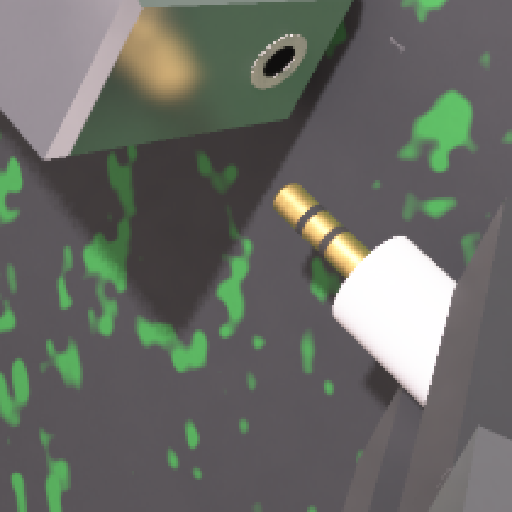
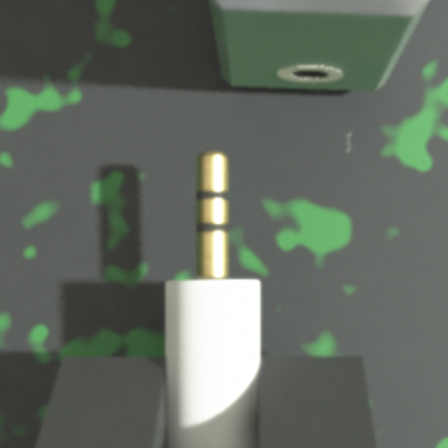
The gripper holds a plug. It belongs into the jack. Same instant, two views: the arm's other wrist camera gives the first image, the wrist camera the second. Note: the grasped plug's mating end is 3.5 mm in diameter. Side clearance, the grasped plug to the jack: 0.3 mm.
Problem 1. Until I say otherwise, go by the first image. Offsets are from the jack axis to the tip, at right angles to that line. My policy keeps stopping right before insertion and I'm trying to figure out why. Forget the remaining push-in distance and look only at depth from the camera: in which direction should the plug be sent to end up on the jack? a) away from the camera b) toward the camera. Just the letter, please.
b
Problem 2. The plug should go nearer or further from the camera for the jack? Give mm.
Nearer, 5 mm.
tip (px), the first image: (283, 193)
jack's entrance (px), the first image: (279, 61)
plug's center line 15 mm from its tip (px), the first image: (378, 284)
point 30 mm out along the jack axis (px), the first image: (467, 244)
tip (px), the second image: (212, 153)
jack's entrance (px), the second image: (310, 74)
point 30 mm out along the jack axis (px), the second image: (300, 345)
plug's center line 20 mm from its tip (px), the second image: (212, 335)
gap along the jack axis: 9 mm
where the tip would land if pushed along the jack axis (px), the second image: (214, 68)
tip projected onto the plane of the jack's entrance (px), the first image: (231, 139)
